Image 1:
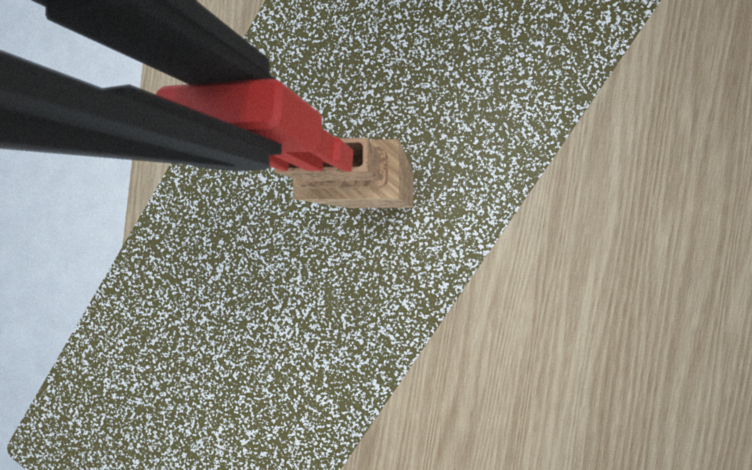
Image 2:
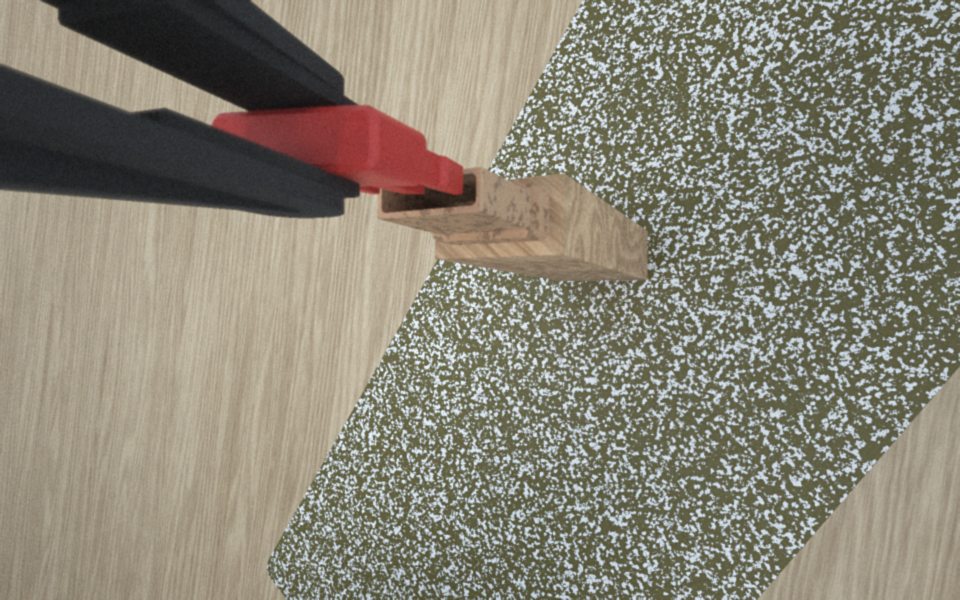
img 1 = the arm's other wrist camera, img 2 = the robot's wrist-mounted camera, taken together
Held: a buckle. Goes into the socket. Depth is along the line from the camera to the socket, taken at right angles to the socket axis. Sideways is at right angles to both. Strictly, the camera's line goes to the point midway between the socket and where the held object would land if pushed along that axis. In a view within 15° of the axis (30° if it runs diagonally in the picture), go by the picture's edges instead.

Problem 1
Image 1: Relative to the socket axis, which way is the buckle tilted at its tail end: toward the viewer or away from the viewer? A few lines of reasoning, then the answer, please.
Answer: If it were straight, the buckle would be seen about 17° from end-on
It's seen about 29° from end-on
Its tail end leans 29 - 17 = 12° away from the viewer, so its tip points toward the viewer
Answer: away

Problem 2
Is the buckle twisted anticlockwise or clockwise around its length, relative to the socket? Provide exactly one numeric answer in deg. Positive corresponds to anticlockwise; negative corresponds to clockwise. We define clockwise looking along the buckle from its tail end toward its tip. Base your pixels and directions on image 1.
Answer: -3

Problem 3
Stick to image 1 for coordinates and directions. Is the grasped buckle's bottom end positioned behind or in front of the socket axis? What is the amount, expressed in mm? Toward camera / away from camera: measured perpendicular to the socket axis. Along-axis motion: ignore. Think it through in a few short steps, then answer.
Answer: Image 1: tip at (316, 160), socket at (319, 155)
Image 2: tip at (415, 180), socket at (426, 194)
Let g be the gap along the axis, d the offset away from image 1's camera, and s the offset downward in image 1
s ≈ 1.8 mm
In image 1 it looks 0.2 mm out along the axis: 0.3 g + 0.95 d - 0.02 s = 0.2
In image 2 it looks 3.3 mm out along the axis: 0.58 g - 0.81 d - 0.11 s = 3.3
Solving: g = 4.4 mm, d = -1.1 mm
Answer: in front, 1.1 mm

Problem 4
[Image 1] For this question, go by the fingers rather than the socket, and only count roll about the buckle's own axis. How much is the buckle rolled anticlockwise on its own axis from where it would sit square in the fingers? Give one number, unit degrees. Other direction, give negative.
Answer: -3

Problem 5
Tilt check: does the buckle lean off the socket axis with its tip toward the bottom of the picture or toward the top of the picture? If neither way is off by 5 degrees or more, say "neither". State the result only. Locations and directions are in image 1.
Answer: neither

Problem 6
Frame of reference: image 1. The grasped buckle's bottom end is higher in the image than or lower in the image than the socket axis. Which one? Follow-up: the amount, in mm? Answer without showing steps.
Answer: lower, 1.8 mm

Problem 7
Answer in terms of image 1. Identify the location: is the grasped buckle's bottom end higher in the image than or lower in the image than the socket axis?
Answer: lower
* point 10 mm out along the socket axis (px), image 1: (309, 149)
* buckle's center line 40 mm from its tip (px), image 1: (225, 112)
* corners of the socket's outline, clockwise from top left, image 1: (277, 144), (363, 142), (363, 166), (277, 168)
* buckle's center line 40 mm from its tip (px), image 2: (304, 145)
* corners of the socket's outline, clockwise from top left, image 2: (381, 183), (476, 172), (476, 205), (381, 213)
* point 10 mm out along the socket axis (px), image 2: (400, 184)
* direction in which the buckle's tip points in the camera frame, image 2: [0.31, -0.07, 0.95]
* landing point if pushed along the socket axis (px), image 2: (426, 184)
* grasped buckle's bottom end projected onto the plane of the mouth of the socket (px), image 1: (320, 162)

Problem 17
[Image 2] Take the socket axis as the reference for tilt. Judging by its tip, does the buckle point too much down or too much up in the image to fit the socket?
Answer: up

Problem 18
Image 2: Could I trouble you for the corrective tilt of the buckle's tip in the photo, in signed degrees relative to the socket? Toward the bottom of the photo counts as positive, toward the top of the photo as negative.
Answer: +2°

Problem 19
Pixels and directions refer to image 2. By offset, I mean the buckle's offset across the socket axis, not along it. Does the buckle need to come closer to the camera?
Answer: Yes.

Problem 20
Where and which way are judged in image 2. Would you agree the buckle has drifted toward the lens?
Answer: No
